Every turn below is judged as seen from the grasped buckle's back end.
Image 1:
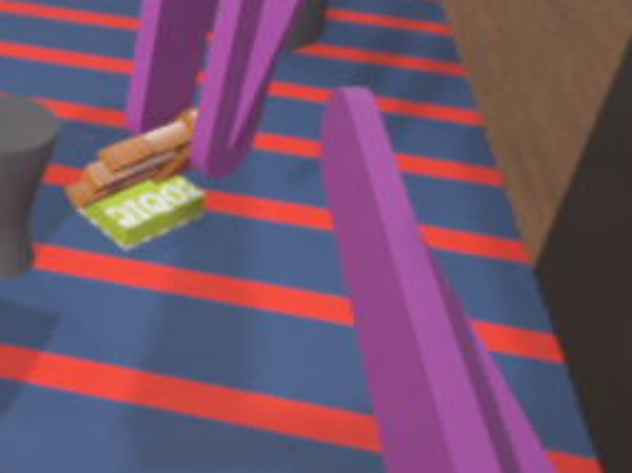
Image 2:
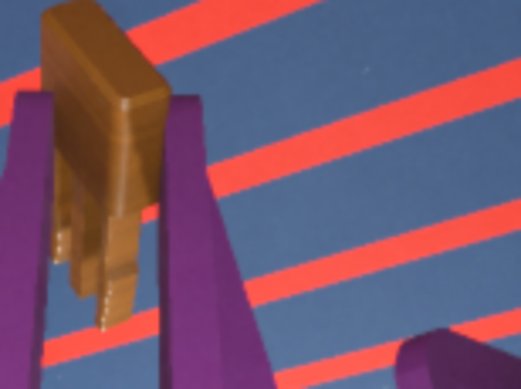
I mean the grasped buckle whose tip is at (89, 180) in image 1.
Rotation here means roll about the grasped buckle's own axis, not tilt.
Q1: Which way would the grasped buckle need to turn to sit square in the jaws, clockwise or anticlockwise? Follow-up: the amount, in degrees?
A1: clockwise, 30.1°
